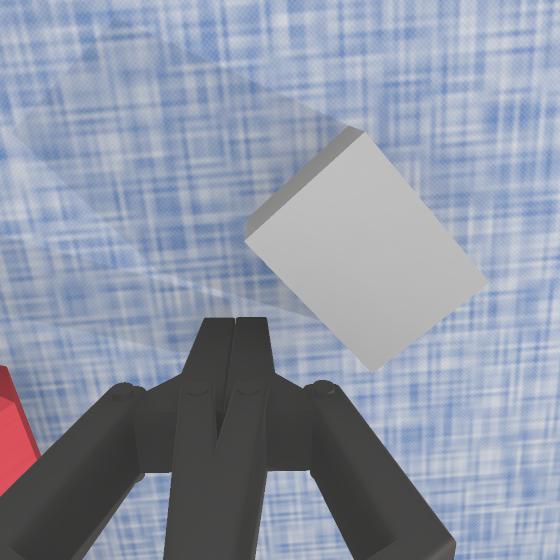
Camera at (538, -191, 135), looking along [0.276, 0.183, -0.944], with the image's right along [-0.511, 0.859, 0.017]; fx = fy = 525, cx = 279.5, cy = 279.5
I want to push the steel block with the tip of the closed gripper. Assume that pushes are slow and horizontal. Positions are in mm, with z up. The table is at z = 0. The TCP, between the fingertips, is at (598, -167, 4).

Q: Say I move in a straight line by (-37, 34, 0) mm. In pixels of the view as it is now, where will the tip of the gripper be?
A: (414, 293)

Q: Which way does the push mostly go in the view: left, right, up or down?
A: right

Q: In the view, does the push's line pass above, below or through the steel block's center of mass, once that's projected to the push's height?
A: Below it

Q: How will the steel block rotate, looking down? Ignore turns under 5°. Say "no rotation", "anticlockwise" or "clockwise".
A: anticlockwise

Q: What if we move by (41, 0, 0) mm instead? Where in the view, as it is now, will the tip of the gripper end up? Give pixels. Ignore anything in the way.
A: (168, 450)
